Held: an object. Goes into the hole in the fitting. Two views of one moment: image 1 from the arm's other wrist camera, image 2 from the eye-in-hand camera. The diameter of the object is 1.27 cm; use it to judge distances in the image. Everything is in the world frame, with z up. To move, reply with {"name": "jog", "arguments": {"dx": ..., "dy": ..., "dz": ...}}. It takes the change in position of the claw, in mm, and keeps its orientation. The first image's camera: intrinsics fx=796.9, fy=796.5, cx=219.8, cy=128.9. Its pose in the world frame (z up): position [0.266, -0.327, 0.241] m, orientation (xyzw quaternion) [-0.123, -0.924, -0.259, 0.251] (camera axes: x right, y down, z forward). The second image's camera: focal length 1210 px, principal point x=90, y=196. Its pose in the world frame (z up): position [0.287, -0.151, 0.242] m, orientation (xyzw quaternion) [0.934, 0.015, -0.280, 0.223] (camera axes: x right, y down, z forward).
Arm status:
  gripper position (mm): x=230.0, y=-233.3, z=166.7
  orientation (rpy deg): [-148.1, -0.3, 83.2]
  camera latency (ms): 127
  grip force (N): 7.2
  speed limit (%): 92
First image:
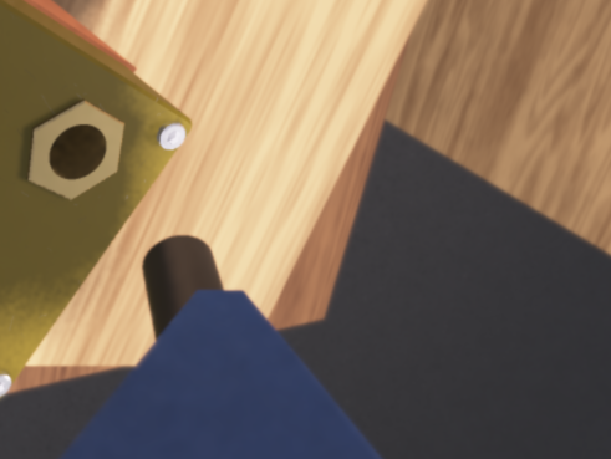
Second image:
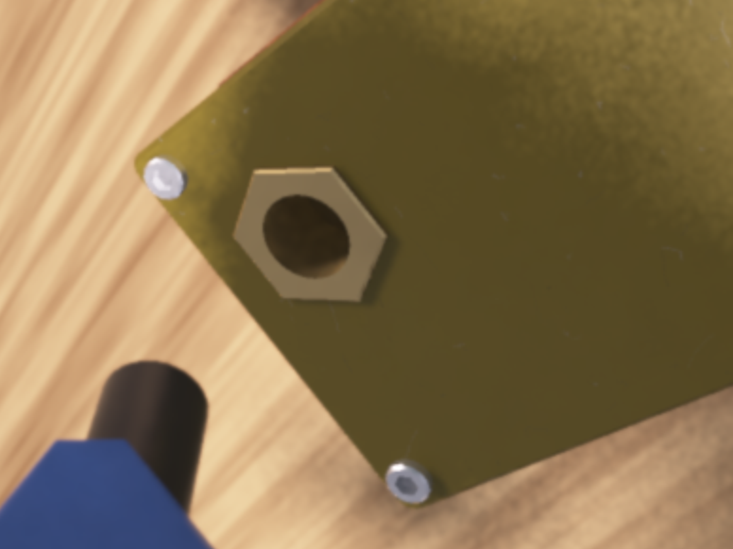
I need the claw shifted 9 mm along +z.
{"name": "jog", "arguments": {"dx": 0.0, "dy": 0.0, "dz": 9.0}}
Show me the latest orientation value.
[-148.1, -0.3, 83.2]
